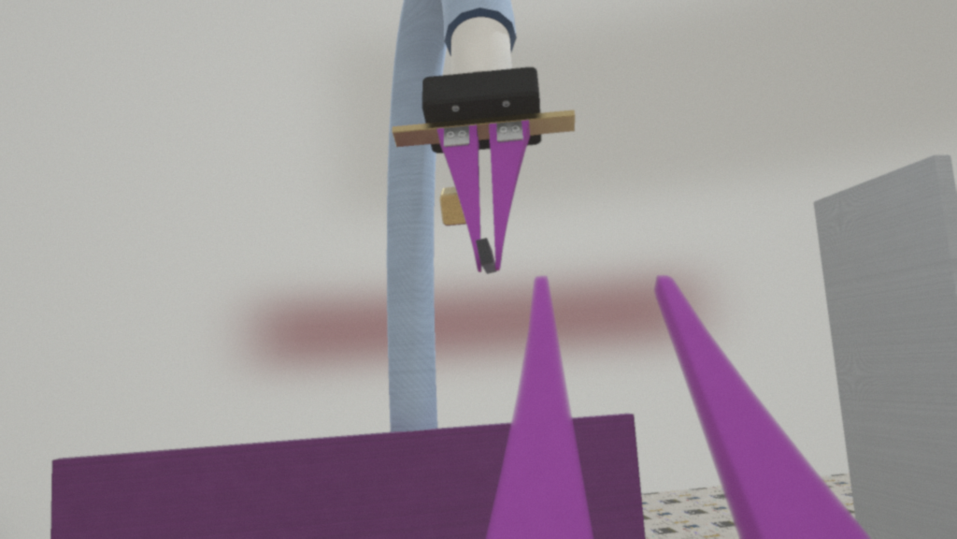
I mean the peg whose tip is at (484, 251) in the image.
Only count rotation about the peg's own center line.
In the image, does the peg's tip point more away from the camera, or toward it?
Toward
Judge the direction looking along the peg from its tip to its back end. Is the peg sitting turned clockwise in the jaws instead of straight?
No
